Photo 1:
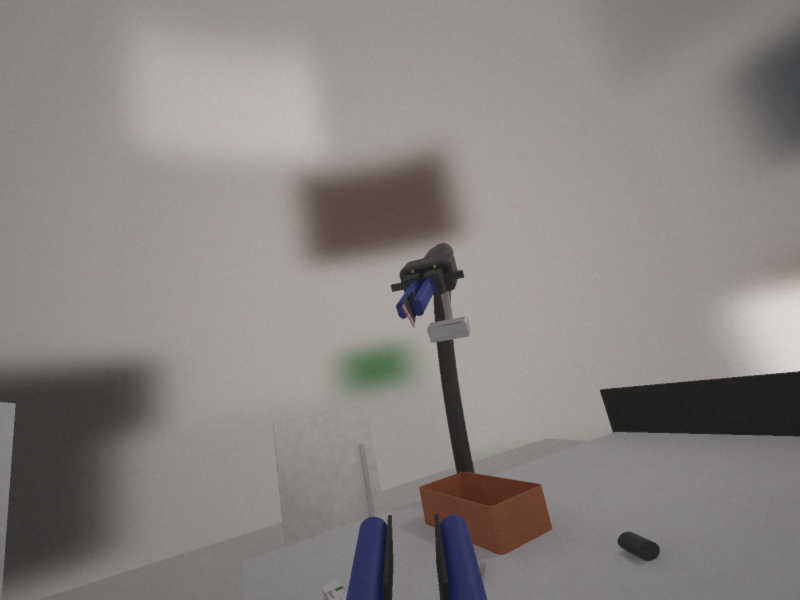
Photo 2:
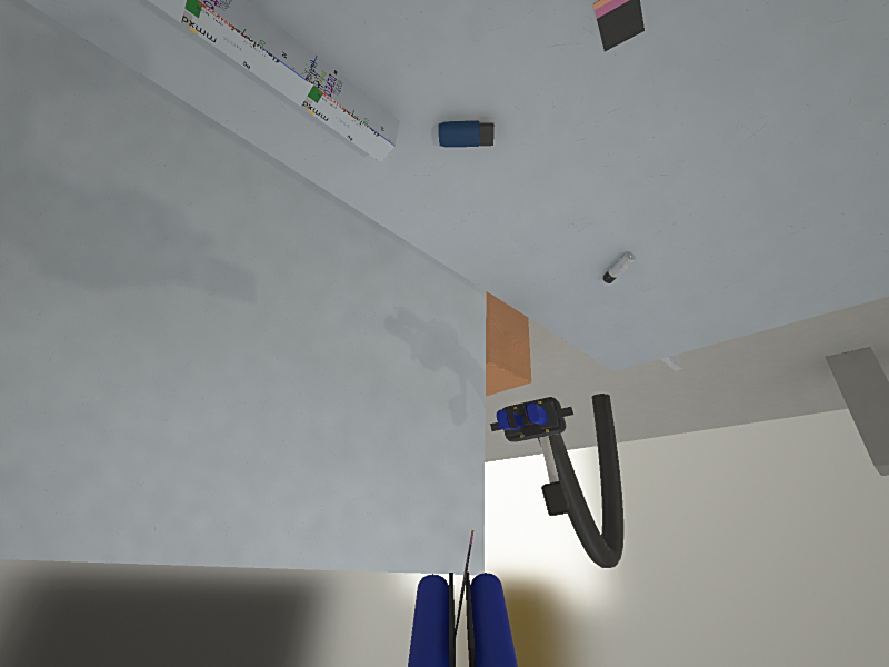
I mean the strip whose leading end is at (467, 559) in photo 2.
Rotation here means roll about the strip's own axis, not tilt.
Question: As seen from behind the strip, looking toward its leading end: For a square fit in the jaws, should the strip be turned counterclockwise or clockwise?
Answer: Counterclockwise

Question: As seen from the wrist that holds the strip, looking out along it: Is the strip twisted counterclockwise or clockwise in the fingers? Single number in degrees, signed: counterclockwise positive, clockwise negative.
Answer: -11.4
